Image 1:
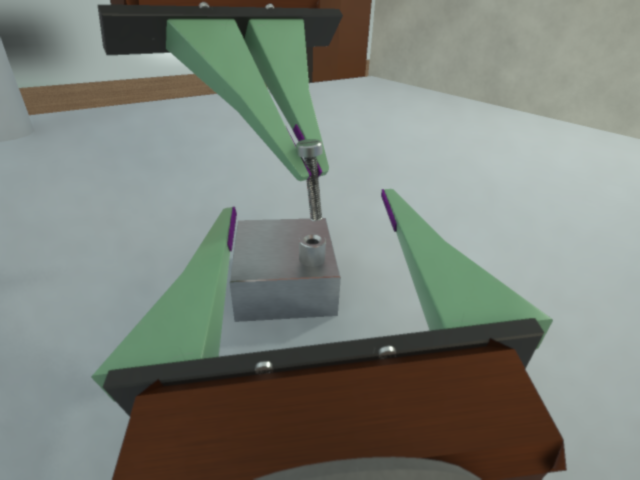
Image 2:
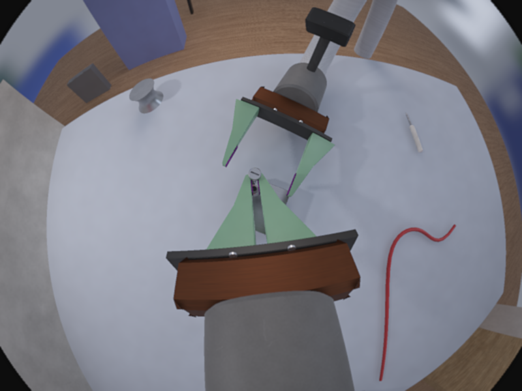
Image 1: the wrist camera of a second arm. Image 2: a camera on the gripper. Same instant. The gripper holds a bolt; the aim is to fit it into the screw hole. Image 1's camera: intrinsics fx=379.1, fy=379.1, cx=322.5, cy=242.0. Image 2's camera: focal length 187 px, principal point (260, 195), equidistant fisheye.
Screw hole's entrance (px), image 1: (312, 239)
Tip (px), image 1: (316, 218)
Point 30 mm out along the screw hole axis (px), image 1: (313, 185)
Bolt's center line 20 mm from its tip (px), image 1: (312, 180)
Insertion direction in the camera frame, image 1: [-0.04, 0.84, 0.55]
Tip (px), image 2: (253, 182)
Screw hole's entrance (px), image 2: (253, 188)
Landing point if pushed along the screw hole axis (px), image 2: (253, 185)
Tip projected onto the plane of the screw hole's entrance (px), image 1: (315, 242)
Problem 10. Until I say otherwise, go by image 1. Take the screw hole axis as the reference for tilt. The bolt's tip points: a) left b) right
b
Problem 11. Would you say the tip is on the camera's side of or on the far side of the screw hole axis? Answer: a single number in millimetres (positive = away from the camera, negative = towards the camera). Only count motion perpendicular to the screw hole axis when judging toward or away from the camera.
-2.5
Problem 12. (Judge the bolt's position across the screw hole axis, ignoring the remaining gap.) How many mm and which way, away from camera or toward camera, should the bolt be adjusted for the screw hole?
2.5 mm away from the camera.
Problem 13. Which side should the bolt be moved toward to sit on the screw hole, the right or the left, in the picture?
left
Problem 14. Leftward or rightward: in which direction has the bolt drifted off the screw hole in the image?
Rightward
